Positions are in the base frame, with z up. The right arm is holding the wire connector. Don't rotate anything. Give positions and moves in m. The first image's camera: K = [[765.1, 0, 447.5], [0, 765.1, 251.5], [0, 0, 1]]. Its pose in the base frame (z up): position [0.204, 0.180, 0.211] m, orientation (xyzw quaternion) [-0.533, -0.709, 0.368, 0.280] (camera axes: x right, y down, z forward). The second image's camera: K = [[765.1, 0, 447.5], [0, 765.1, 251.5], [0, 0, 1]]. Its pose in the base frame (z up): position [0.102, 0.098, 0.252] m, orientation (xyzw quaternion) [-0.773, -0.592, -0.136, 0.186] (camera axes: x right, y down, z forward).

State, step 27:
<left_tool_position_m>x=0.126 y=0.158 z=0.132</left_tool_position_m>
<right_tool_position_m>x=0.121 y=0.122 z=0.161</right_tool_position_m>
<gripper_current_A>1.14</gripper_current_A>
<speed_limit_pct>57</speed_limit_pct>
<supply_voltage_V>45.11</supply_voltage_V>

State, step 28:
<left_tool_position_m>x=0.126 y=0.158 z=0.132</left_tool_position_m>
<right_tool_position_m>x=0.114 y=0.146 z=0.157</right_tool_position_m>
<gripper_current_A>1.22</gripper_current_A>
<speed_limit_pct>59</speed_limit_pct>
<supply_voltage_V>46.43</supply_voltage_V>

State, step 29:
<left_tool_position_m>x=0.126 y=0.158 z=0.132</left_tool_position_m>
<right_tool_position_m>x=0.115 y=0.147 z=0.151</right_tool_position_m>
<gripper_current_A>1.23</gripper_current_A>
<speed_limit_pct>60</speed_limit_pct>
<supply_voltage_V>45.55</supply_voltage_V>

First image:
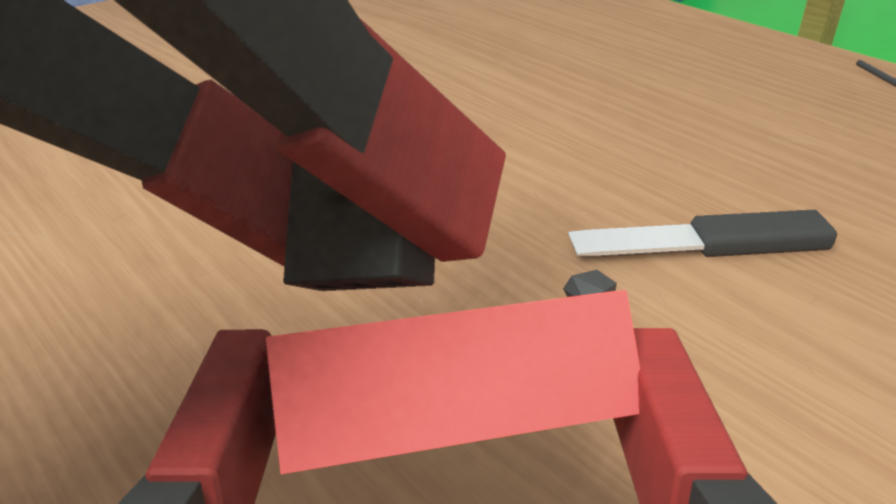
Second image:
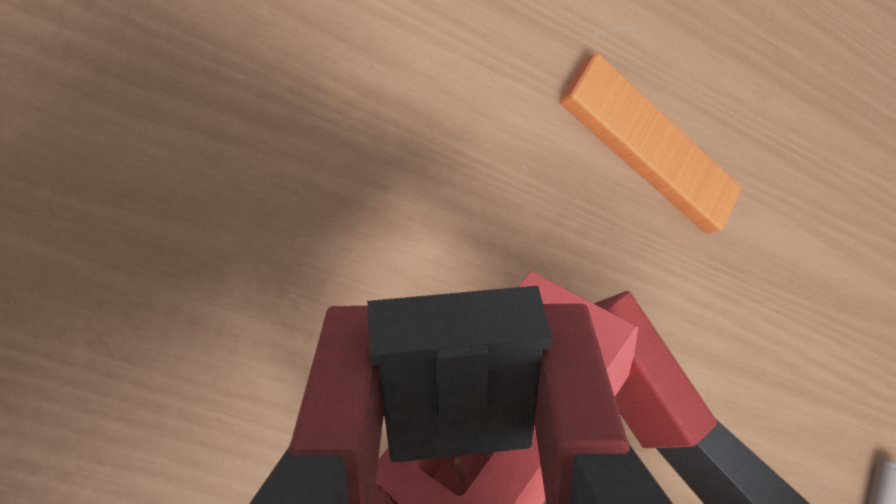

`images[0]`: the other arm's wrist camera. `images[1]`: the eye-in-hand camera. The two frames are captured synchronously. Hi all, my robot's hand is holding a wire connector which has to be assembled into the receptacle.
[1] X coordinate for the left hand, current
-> 0.126 m
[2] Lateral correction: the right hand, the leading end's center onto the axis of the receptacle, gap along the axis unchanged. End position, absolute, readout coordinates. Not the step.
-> x=0.113 y=0.151 z=0.151
